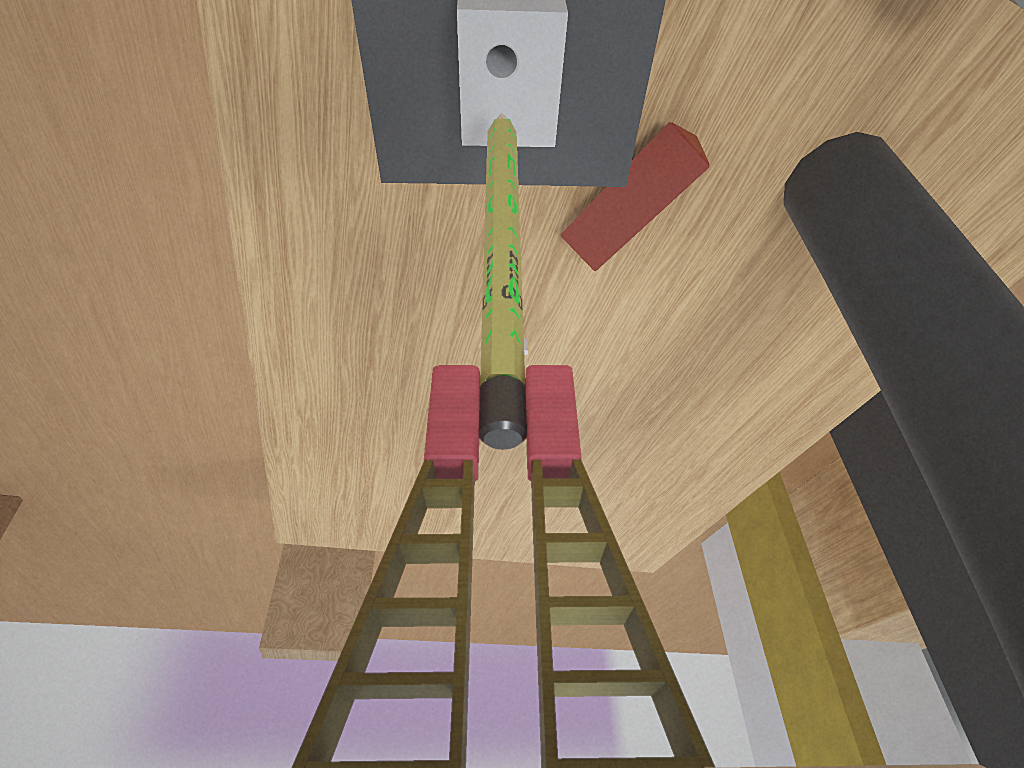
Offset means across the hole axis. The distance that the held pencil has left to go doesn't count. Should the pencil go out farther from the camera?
No
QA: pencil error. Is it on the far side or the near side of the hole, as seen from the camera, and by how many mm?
Far side, 3.4 mm
